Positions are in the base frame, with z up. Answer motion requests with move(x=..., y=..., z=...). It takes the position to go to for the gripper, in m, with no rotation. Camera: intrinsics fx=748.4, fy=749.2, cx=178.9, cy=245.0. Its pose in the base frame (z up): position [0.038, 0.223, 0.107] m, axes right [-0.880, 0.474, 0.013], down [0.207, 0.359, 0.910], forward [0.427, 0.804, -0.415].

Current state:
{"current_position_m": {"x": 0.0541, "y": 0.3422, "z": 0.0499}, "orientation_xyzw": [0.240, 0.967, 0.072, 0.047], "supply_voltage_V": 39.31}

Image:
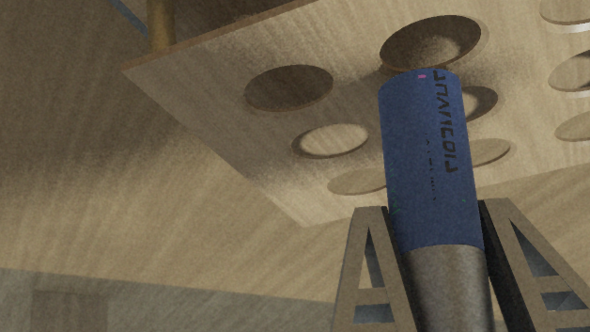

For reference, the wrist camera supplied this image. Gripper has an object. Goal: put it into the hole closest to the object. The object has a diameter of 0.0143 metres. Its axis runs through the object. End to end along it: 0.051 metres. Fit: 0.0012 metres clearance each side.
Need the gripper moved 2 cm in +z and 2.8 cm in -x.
move(x=0.0261, y=0.3422, z=0.0699)
